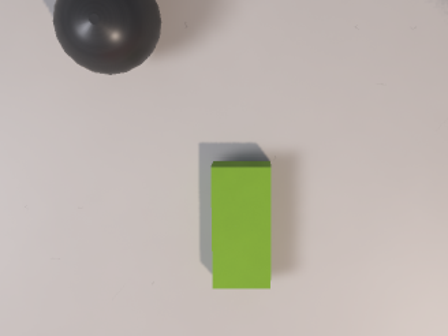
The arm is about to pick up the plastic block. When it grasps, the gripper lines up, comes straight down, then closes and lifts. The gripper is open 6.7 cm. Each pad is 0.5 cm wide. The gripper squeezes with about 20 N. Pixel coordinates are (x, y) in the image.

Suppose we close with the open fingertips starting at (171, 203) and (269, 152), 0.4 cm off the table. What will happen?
A finger catches its edge, and pushes it aside.
